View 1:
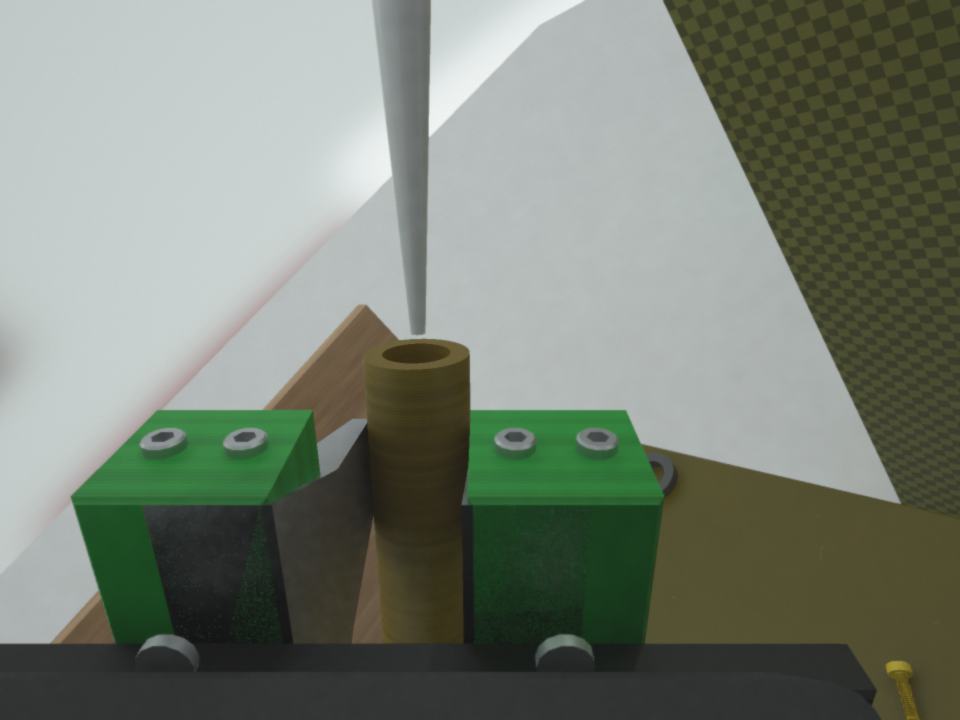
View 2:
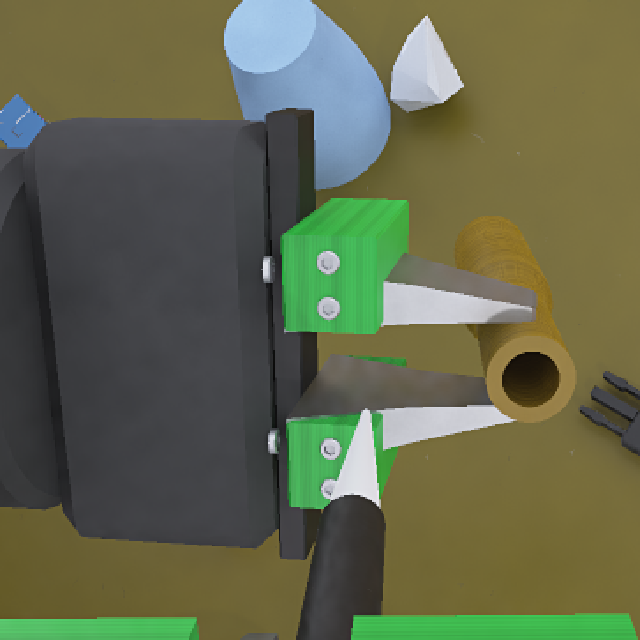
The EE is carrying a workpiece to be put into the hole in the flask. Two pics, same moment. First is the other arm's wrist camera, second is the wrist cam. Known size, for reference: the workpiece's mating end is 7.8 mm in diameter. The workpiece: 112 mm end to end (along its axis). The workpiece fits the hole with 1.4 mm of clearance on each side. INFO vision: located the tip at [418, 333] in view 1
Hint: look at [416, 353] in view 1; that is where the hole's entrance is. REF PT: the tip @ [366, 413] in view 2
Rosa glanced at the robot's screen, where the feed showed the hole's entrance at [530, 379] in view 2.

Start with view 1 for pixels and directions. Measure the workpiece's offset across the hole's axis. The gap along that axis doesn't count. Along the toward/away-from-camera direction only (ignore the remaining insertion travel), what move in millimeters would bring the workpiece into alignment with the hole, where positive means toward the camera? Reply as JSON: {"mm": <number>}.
{"mm": -29.7}
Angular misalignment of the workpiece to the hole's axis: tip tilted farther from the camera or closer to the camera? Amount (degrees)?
1° closer
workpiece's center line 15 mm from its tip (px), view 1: [410, 184]
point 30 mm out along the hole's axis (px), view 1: [407, 147]
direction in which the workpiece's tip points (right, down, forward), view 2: [0.02, -0.37, 0.93]
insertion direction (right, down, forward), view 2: [0.03, -0.38, 0.92]
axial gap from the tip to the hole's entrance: 11.0 mm
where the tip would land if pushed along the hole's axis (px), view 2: [369, 395]
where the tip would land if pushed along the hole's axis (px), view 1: [422, 431]
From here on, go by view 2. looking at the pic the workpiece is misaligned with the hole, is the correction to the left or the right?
to the right
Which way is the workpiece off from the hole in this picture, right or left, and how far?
Left, 29.7 mm
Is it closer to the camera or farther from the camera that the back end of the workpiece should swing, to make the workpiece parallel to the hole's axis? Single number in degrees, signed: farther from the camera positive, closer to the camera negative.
1
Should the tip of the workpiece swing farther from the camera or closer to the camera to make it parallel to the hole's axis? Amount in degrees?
1° closer
